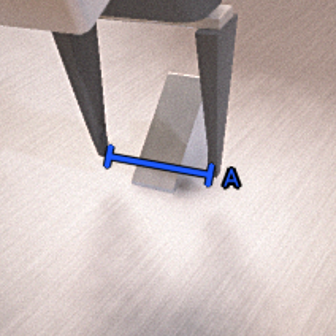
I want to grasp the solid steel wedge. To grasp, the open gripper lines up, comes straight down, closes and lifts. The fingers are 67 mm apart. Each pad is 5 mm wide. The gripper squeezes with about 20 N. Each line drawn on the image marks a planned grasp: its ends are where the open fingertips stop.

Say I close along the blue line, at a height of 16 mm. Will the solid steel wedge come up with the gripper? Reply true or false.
false
